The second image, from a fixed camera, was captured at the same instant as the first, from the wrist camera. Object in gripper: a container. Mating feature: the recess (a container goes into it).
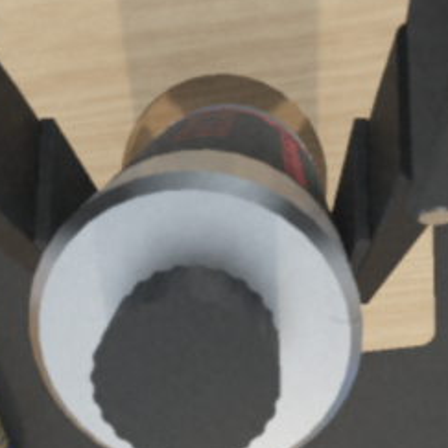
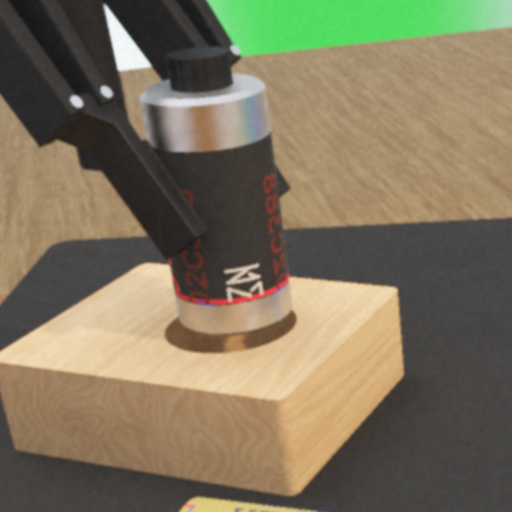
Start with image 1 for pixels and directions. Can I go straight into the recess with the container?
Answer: Yes. It's lined up and straight, so guide it straight in.
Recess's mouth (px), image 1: (224, 184)
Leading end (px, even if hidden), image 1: (230, 197)
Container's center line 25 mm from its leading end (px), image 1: (224, 221)
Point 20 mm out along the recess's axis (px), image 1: (219, 201)
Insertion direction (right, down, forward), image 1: [0.00, -0.43, 0.90]
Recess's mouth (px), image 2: (231, 325)
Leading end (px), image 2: (236, 314)
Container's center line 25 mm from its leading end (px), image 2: (228, 257)
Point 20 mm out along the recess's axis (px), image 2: (224, 280)
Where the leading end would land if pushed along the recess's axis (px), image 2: (238, 324)
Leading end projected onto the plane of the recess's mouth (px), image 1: (231, 193)
